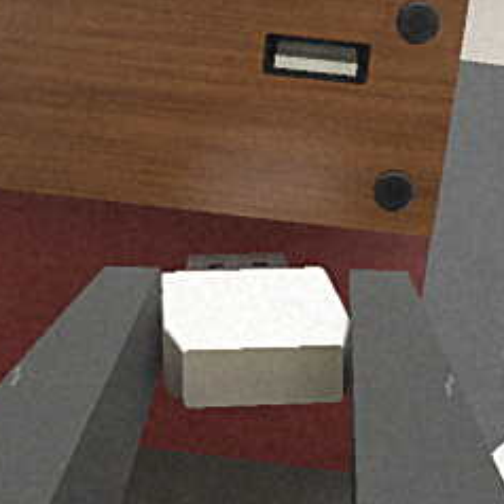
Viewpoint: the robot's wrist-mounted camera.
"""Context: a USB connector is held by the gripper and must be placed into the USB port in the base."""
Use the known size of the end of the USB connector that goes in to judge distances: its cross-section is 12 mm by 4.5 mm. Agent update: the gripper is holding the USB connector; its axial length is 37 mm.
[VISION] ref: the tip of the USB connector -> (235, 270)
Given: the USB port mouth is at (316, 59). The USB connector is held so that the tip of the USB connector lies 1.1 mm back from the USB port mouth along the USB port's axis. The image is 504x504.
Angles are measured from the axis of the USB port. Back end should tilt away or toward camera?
away
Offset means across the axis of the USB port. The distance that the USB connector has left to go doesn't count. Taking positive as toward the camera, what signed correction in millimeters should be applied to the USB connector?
+27.4 mm
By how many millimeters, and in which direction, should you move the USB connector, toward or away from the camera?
27.4 mm toward the camera
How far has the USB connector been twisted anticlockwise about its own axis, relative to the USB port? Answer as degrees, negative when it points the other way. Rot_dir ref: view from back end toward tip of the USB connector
6
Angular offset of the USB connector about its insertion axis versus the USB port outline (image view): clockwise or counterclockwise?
counterclockwise
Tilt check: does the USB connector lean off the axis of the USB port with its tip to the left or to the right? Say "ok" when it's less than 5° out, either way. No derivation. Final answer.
Left
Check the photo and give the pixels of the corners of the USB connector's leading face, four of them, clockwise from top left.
(186, 254), (283, 251), (283, 286), (187, 289)
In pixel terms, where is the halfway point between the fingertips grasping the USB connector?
(255, 312)
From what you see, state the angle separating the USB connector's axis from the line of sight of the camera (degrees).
16°
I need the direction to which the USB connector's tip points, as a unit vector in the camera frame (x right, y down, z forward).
[-0.06, -0.26, 0.96]
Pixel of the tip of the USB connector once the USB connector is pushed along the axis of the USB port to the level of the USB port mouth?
(236, 267)
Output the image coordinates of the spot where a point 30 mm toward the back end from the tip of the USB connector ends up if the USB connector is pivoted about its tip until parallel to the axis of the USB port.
(211, 370)
